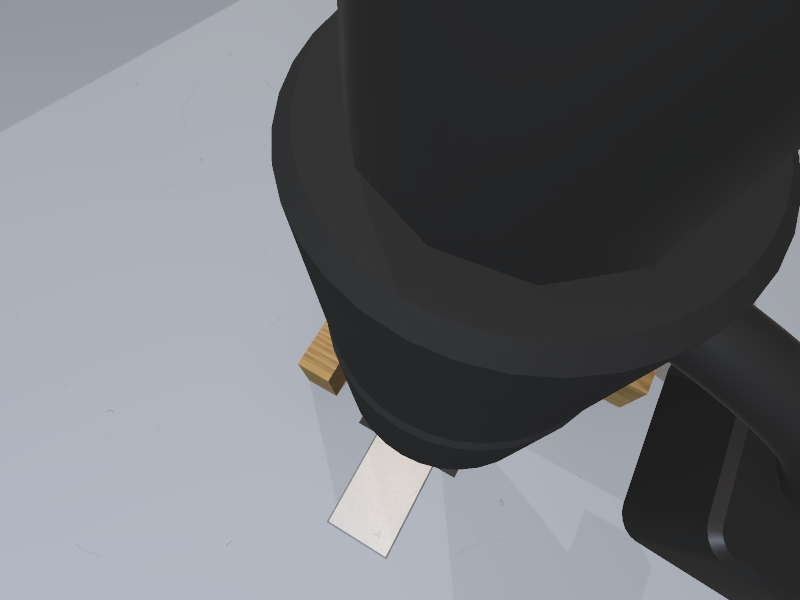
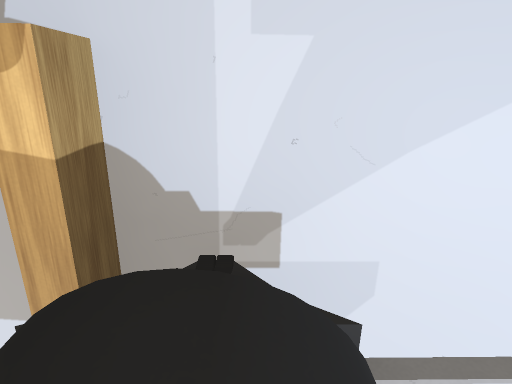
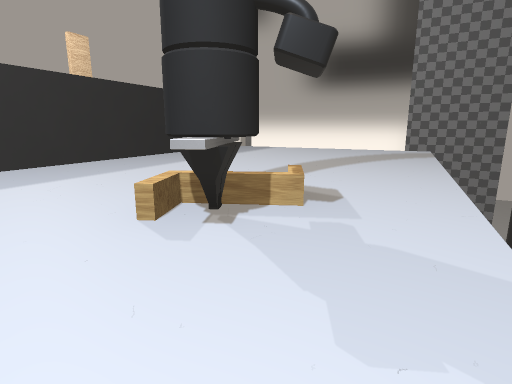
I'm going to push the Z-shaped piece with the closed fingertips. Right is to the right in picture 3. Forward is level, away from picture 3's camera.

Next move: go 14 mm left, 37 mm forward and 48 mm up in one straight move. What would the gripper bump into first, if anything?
Nothing
